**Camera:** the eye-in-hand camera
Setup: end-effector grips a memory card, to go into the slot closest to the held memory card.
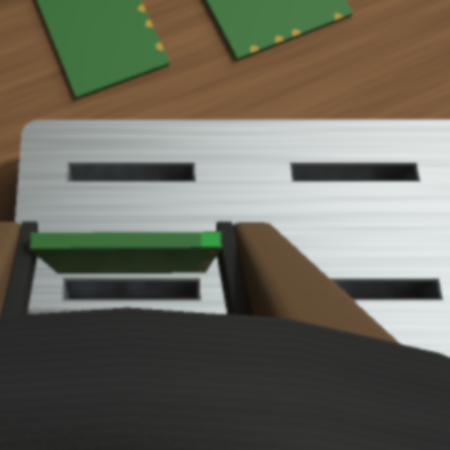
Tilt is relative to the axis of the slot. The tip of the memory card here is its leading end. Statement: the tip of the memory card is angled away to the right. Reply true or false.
true

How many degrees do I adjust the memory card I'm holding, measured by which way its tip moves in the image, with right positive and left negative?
-1.7°

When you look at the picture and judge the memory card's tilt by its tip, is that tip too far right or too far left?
The tip is too far right.

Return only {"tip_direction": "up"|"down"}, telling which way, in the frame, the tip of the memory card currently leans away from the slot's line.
{"tip_direction": "up"}

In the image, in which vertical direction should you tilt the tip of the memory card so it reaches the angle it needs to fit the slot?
Down

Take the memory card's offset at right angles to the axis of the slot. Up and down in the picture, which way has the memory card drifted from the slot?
Down

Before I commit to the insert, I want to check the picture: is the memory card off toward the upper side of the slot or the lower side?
It's off toward the lower side in the picture.
